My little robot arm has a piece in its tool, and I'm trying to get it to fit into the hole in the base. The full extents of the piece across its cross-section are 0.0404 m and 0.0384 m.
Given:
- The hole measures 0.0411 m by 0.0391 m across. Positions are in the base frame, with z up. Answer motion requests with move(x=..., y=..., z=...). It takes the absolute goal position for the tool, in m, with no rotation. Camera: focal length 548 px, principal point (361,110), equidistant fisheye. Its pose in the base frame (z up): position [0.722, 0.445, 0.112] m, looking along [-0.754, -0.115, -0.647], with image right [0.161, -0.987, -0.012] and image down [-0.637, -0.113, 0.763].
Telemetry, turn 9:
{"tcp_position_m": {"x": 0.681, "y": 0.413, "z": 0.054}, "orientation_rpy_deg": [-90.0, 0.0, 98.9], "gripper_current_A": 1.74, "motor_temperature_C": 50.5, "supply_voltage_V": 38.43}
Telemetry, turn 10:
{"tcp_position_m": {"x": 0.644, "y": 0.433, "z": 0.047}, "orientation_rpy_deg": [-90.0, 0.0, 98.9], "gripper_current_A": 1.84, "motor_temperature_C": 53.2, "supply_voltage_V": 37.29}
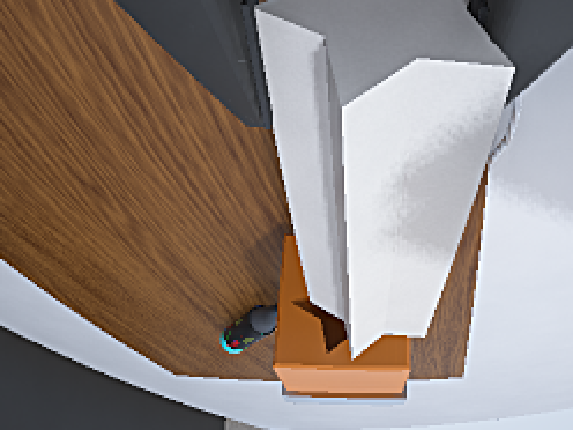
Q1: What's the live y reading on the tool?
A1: 0.433

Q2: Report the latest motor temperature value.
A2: 53.2 C

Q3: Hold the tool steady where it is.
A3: move(x=0.644, y=0.433, z=0.047)

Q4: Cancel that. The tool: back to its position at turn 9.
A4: move(x=0.681, y=0.413, z=0.054)
